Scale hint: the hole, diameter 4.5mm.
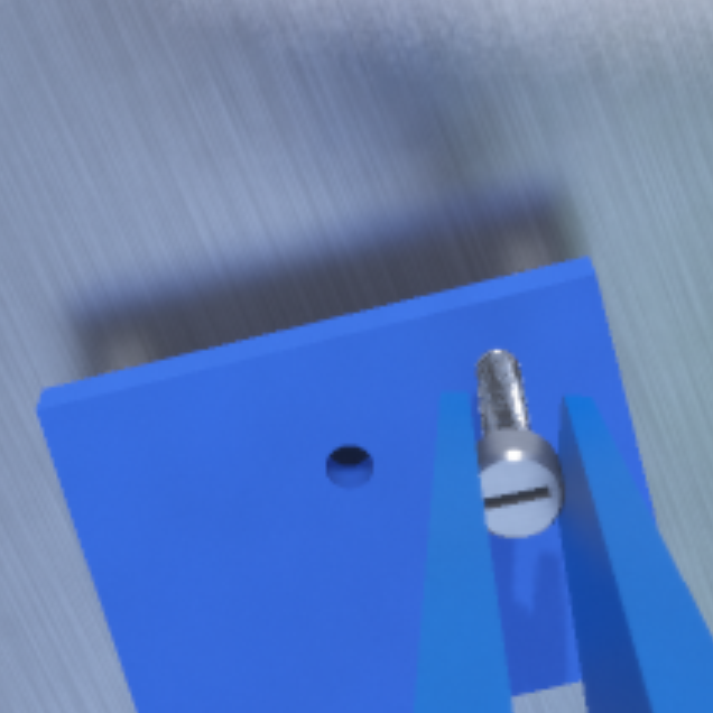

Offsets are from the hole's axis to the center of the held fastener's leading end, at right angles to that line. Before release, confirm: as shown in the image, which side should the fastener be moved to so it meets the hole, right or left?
Left
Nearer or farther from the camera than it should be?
nearer
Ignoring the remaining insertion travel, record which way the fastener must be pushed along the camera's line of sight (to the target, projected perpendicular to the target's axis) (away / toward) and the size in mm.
Away, 10.1 mm
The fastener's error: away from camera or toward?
Toward the camera.
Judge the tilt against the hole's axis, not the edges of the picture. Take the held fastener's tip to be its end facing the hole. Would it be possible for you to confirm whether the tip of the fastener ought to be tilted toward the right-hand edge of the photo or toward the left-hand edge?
It ought to be tilted toward the left-hand edge.
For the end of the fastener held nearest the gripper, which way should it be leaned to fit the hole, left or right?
right
